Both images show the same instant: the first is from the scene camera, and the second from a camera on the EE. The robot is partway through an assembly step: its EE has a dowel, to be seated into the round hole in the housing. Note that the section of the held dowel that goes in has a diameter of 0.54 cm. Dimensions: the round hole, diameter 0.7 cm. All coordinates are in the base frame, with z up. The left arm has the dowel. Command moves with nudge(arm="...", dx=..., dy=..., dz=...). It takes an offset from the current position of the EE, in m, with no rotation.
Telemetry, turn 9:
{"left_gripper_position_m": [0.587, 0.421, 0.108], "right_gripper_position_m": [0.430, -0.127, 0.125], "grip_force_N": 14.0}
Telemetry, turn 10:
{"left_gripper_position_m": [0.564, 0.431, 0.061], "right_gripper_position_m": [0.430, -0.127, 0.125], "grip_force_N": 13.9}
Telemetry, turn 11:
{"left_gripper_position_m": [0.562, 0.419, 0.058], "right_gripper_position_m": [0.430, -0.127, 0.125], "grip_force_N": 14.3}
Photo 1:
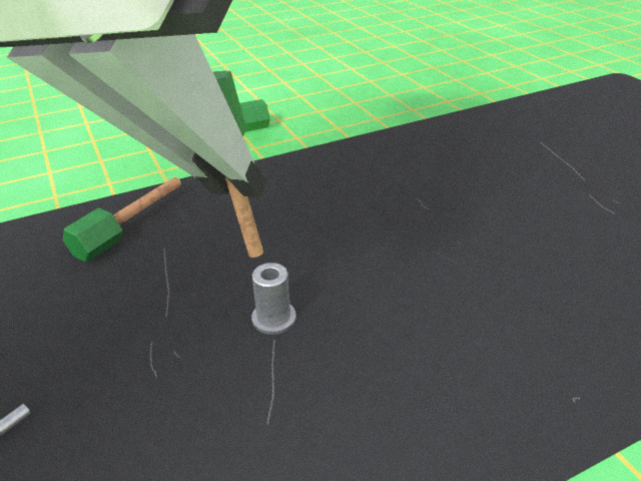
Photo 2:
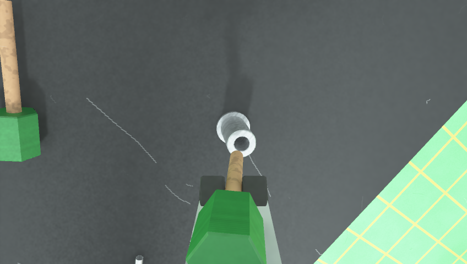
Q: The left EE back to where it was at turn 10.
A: nudge(arm="left", dx=0.002, dy=0.012, dz=0.003)

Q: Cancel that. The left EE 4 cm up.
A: nudge(arm="left", dx=0.000, dy=0.000, dz=0.040)
